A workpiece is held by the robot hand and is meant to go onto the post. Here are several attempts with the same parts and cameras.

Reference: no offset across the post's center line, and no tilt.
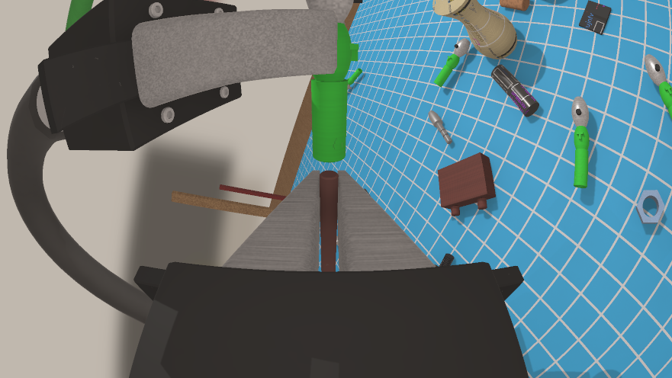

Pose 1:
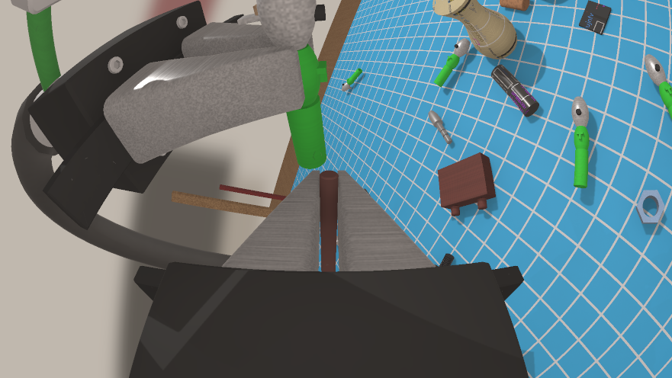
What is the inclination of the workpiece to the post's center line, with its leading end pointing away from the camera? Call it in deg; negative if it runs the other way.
20
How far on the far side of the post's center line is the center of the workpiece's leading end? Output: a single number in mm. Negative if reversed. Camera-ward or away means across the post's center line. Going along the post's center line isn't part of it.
7
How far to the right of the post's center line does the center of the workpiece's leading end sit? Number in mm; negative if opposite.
-6
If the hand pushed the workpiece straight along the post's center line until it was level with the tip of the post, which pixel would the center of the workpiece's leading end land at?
(312, 164)
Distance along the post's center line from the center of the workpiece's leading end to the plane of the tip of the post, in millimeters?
2 mm

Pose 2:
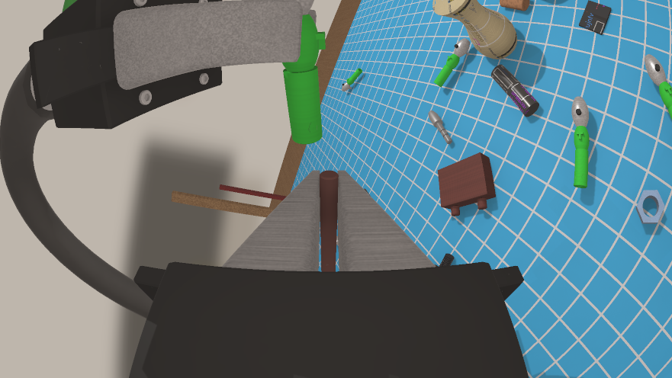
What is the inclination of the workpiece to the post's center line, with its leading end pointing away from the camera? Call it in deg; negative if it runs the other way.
10
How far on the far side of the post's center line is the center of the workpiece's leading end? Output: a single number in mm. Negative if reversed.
9
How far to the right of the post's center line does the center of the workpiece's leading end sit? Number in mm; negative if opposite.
-7
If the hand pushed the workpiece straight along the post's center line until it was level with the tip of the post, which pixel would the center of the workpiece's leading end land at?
(308, 163)
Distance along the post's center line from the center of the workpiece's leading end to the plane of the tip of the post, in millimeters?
10 mm

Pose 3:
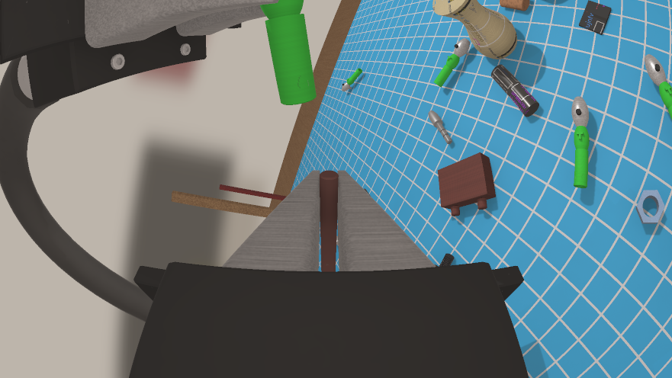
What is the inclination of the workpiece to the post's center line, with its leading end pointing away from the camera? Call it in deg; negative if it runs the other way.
4
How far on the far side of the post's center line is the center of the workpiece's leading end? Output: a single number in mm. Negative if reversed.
-1
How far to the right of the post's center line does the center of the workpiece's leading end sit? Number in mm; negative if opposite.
-9
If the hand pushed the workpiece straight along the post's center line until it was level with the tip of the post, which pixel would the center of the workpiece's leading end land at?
(301, 176)
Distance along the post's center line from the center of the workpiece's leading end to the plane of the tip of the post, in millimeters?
25 mm

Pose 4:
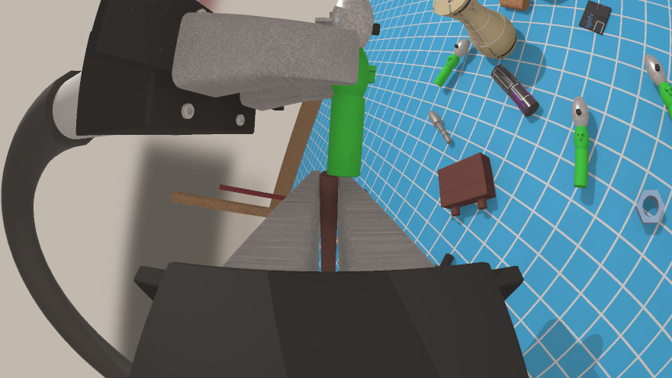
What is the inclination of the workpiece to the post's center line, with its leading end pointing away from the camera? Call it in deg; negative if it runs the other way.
-22
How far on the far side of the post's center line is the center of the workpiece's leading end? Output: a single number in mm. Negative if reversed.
-4
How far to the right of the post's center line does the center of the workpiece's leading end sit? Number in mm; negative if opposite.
5
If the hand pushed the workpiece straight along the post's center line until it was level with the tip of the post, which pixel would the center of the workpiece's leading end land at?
(343, 180)
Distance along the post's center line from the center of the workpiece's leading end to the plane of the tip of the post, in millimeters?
2 mm

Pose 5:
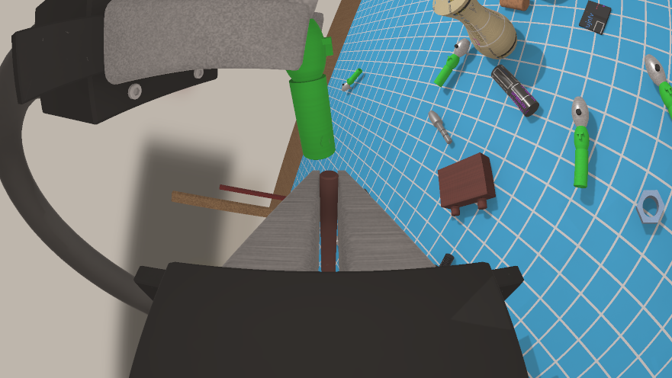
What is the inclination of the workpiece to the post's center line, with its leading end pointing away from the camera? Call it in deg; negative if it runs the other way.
7
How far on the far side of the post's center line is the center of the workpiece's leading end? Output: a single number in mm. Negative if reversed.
1
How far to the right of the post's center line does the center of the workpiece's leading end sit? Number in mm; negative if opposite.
-3
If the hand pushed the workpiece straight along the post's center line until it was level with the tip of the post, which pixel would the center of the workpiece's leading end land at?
(319, 173)
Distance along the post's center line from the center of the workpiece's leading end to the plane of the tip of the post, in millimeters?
8 mm

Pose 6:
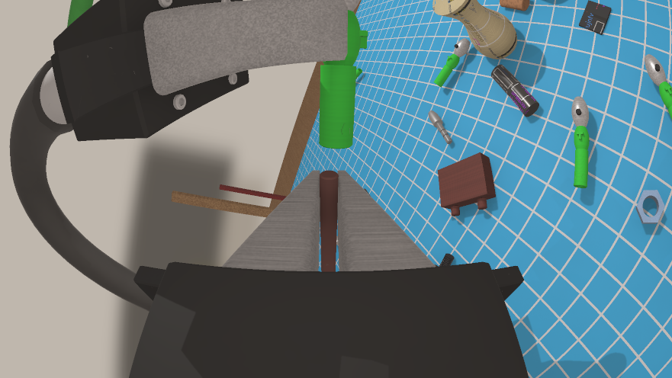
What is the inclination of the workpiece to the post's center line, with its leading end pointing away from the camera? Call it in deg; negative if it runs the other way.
-6
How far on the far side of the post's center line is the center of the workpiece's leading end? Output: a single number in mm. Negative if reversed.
0
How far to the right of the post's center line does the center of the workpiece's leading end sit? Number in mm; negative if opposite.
2
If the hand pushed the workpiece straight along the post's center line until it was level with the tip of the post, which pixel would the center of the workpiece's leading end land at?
(335, 174)
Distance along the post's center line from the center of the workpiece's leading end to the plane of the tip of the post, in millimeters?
11 mm

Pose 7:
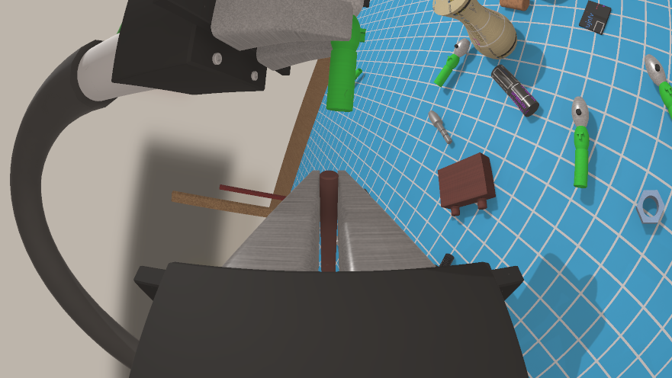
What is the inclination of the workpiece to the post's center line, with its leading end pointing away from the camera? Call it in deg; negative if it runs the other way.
-19
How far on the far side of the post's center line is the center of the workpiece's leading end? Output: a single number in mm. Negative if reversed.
24
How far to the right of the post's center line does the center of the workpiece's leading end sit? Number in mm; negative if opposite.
3
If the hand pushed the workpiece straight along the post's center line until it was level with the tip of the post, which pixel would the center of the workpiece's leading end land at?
(338, 147)
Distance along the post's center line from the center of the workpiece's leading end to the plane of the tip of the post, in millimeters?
16 mm
